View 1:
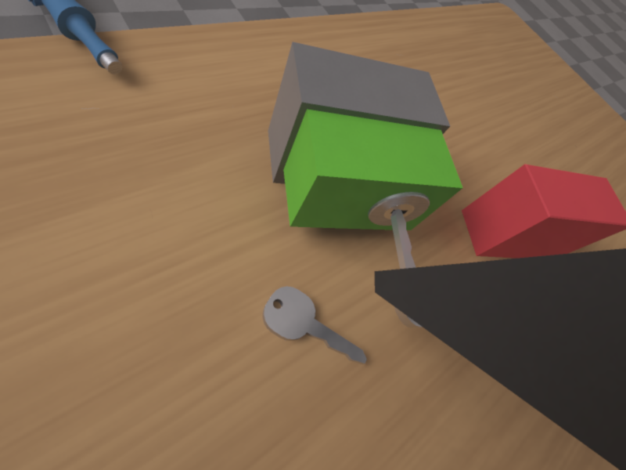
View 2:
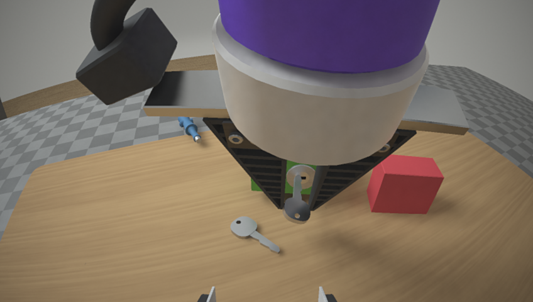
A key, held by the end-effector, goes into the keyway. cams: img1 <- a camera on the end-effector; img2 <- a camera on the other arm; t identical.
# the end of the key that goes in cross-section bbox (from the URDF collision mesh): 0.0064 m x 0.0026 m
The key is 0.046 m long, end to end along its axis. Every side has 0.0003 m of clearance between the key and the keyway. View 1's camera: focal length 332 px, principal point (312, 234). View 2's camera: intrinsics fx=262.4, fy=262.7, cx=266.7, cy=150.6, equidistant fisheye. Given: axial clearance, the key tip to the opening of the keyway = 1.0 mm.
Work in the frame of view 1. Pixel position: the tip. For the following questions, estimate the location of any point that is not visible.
(397, 210)
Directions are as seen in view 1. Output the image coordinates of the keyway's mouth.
(398, 211)
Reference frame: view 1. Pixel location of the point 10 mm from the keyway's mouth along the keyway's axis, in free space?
(404, 233)
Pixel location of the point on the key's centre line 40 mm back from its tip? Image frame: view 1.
(416, 311)
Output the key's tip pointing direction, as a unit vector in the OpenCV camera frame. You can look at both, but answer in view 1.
[-0.08, -0.92, 0.37]
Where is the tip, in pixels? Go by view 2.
(298, 176)
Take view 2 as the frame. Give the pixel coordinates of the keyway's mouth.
(301, 177)
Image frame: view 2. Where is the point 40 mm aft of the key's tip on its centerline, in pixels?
(296, 215)
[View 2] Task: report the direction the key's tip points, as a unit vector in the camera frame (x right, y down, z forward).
[0.12, -0.60, 0.79]
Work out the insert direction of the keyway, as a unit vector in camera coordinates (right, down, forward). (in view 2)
[0.10, -0.55, 0.83]
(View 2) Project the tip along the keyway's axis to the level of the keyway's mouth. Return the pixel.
(298, 175)
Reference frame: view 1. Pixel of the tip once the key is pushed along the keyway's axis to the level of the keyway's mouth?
(396, 208)
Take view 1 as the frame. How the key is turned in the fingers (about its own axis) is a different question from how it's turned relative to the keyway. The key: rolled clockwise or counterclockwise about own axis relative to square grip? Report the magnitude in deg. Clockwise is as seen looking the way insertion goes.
Can't tell exactly from this view: probably between 25.0° clockwise and 3.0° counterclockwise. A closer look or another angle would help.
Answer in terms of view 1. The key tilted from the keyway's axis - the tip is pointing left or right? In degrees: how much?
right, 3.7°
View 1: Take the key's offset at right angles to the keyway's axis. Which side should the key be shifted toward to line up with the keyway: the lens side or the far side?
the far side
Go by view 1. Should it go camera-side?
No.
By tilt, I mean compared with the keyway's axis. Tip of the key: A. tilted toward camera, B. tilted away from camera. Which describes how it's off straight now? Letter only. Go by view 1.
A
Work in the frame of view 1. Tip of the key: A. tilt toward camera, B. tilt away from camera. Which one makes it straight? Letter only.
B
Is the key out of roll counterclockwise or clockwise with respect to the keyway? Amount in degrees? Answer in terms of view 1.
Unclear from this view: somewhere between 42.0° clockwise and 13.0° clockwise. I'd look again from closer, or from another side.
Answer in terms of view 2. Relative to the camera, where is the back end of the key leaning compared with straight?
Away from the camera
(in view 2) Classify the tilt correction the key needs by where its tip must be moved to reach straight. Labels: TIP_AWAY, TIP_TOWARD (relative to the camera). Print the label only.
TIP_AWAY
